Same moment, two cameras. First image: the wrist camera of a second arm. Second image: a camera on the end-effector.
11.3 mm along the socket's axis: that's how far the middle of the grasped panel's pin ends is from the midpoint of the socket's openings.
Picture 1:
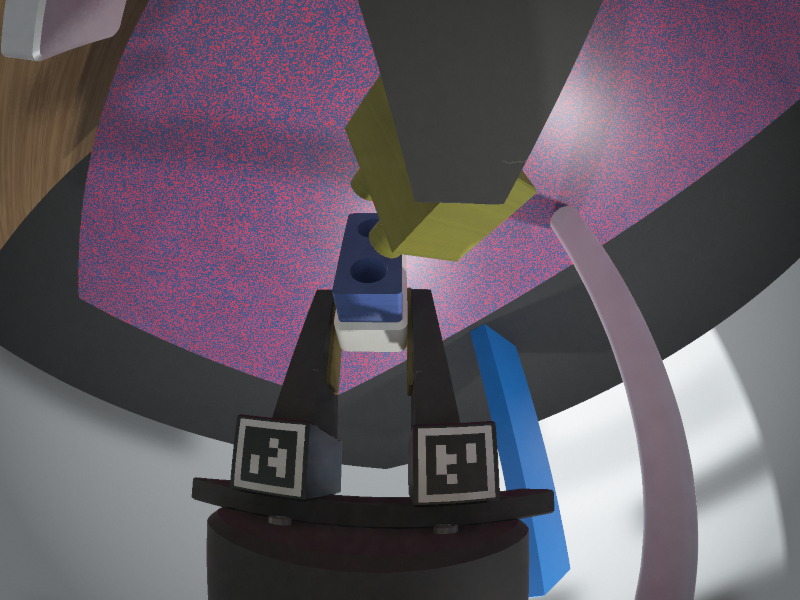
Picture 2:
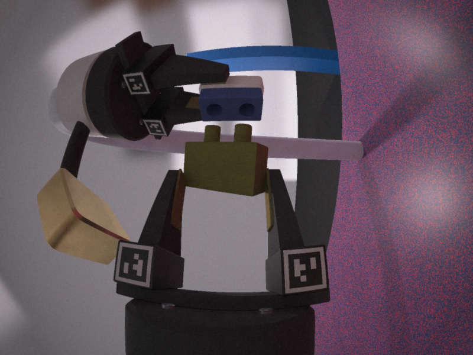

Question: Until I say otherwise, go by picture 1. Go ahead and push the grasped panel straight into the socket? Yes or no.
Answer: No. Swing the grasped panel's tail end 33.2° left and 9.3° farther from the camera, pivoting on its leading end. Turn it 23.8° clockwise, as seen from its tail end. Shift the grasped panel 0.11 cm left and 0.17 cm farther from the camera. Then guide it straight in.

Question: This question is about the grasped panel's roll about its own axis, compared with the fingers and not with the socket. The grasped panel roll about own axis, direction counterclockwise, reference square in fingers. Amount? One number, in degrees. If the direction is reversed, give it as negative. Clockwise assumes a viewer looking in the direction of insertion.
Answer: 25.2

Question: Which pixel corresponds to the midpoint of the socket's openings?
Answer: (371, 247)

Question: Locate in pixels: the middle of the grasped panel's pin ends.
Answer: (373, 215)

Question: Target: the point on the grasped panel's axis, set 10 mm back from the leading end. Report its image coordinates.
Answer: (395, 187)

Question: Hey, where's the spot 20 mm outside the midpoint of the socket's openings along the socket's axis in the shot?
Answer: (366, 181)

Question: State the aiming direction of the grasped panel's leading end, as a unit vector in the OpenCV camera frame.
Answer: [-0.56, 0.50, 0.66]

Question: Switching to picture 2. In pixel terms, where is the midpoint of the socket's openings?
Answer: (231, 110)

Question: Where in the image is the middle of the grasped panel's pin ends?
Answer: (227, 125)

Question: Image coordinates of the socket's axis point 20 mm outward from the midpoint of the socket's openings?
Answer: (230, 135)

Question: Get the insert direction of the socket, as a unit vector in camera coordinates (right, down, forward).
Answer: [0.00, -0.86, 0.50]

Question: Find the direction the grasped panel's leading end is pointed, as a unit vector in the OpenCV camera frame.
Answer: [0.07, -1.00, -0.07]

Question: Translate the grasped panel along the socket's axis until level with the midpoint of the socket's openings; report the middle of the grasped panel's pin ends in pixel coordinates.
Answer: (228, 111)

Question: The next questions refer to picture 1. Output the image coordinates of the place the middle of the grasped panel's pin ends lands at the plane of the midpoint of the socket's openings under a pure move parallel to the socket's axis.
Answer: (375, 250)
